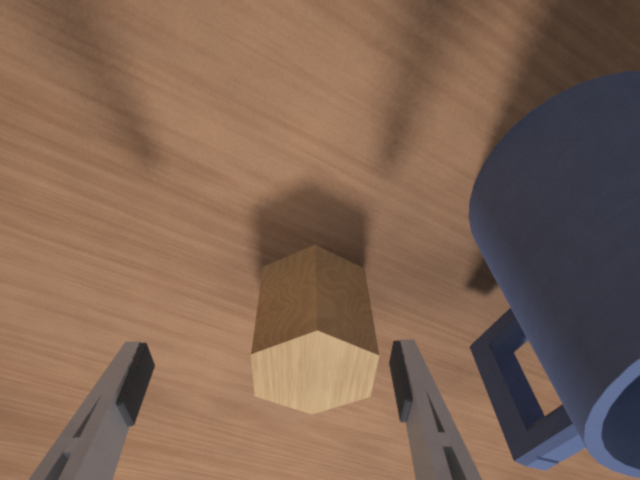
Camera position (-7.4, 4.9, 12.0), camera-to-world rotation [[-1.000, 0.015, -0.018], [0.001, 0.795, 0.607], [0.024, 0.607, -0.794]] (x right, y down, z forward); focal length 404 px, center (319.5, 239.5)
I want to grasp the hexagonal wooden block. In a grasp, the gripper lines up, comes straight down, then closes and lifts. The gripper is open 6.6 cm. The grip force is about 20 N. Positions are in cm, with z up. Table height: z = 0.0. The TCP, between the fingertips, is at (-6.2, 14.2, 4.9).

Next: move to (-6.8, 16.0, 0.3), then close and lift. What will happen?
It's held firmly, and lifts cleanly.

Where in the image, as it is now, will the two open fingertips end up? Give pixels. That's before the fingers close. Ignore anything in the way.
(215, 286) and (382, 285)

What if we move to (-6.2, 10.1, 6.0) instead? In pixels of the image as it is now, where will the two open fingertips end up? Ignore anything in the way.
(81, 270) and (420, 269)

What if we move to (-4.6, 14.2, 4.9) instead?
(93, 354) and (334, 352)

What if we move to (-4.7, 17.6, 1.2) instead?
(165, 330) and (330, 329)

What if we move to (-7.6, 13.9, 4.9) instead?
(202, 346) and (442, 344)

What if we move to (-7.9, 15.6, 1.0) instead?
(241, 289) and (416, 288)

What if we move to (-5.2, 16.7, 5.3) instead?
(138, 414) and (353, 411)
